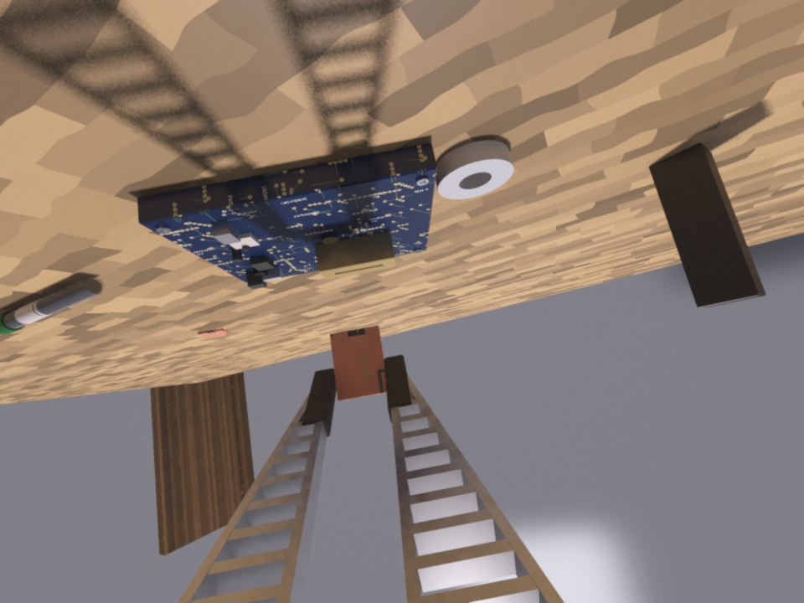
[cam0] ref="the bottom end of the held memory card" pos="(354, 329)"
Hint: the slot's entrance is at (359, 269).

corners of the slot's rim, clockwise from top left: (334, 273), (383, 264), (383, 265), (335, 274)
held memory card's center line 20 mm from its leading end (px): (360, 370)
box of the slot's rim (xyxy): [334, 264, 383, 274]
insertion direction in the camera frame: [-0.18, -0.96, 0.20]
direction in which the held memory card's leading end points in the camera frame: [-0.17, -0.95, 0.28]

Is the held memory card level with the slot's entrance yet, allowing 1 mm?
no
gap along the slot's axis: 29.8 mm
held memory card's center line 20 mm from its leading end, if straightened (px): (361, 370)
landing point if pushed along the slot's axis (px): (344, 272)

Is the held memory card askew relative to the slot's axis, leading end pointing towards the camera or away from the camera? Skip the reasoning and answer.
away

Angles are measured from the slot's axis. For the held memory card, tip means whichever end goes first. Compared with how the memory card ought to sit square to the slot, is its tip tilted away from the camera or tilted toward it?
Away from the camera
